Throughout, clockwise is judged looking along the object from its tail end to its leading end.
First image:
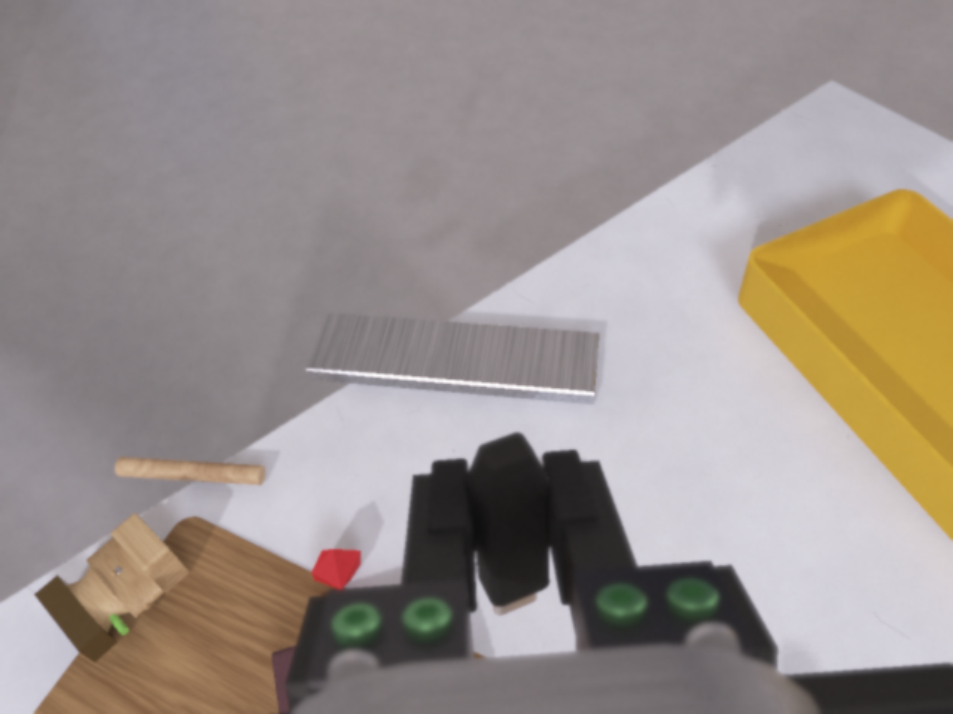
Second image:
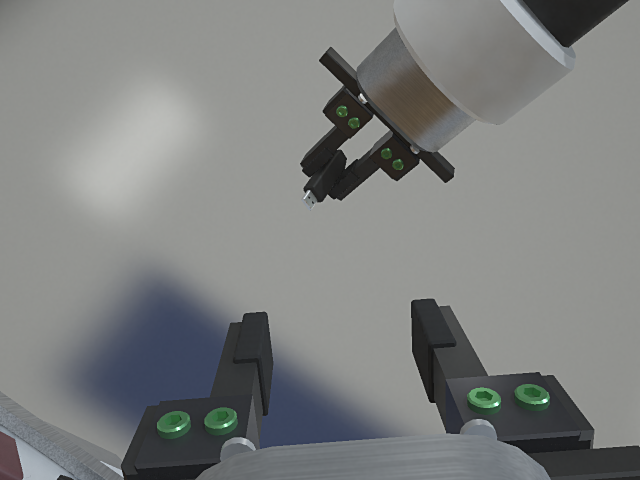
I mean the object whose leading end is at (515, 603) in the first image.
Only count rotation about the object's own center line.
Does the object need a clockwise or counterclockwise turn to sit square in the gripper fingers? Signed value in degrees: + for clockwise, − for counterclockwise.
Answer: 20.2

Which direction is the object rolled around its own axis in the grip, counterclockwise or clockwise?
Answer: Counterclockwise

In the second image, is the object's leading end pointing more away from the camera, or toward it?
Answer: Toward
